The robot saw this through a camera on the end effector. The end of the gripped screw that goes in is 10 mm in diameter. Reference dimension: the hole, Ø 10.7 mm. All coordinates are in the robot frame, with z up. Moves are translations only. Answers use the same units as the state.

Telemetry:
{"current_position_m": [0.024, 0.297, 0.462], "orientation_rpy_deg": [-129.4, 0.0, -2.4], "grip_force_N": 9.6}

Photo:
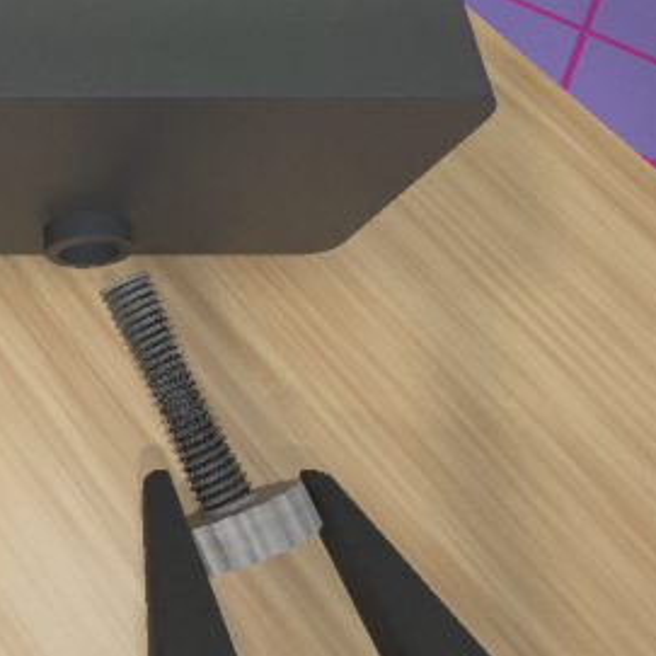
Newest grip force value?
9.6 N
